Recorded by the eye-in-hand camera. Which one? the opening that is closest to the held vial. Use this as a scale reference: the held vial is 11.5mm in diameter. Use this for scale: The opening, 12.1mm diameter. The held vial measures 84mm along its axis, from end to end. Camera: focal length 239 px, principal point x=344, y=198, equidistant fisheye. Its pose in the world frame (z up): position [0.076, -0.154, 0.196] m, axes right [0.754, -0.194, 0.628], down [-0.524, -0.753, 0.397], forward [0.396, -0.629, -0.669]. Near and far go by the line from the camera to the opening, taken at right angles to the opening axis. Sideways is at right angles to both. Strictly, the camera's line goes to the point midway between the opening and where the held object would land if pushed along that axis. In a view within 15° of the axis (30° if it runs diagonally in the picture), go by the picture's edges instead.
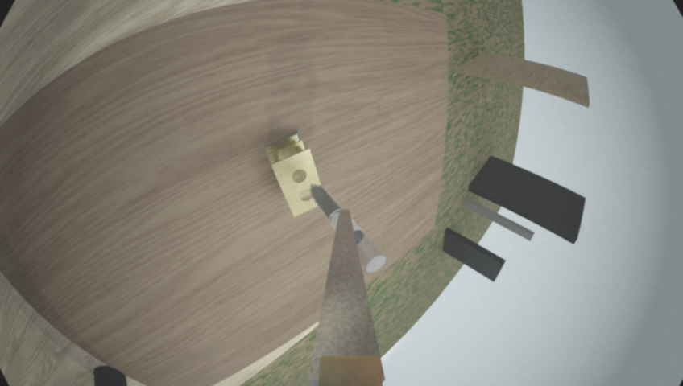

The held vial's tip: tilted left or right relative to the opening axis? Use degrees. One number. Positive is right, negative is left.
-2.9

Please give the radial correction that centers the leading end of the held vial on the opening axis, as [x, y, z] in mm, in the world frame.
[-4.5, 1.5, -1.2]

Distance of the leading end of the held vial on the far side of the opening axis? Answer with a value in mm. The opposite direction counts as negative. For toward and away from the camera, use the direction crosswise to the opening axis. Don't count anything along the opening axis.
2.4

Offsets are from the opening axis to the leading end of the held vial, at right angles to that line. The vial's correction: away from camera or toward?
Toward the camera.

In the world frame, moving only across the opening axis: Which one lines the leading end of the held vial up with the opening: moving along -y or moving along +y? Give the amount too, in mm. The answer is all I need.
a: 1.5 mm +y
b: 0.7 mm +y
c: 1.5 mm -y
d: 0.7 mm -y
a

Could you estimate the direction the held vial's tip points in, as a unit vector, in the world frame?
[0.20, 0.01, -0.98]

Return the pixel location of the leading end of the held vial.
x=312, y=185

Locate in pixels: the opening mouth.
x=299, y=176

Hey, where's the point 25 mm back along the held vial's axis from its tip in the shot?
x=326, y=202

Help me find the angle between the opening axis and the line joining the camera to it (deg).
31.1

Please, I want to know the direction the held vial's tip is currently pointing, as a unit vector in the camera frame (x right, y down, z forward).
[-0.47, -0.50, 0.73]

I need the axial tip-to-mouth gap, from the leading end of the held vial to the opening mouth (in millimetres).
17.3

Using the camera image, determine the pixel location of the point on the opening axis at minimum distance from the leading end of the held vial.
x=305, y=186

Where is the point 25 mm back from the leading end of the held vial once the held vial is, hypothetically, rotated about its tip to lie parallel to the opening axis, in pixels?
x=324, y=203

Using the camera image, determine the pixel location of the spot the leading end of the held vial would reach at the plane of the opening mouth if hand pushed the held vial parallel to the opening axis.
x=305, y=175

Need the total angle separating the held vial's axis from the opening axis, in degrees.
3.0
